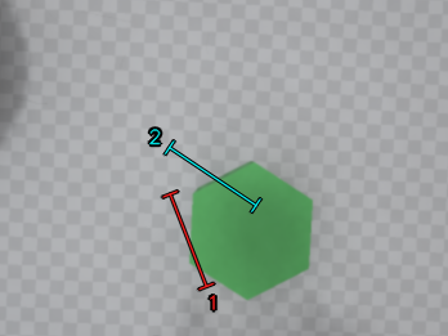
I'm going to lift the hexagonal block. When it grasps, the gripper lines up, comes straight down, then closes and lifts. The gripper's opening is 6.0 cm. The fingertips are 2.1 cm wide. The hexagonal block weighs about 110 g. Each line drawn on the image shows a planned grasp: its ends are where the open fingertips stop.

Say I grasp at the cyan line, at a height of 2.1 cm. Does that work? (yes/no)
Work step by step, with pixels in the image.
Open fingertips: (169, 147) and (255, 205)
Way in: a finger hits the hexagonal block at (256, 228).
Answer: no
